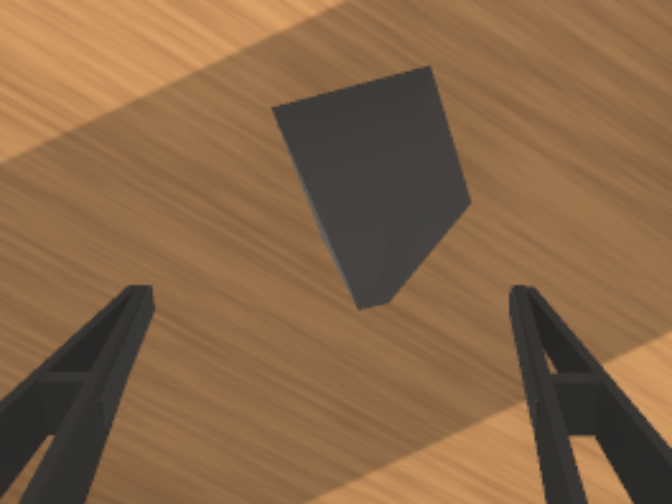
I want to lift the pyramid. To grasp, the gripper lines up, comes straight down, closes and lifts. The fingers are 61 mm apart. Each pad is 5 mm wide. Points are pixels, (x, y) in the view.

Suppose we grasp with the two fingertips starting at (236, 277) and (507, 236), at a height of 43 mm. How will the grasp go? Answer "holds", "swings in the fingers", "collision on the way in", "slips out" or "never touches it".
holds
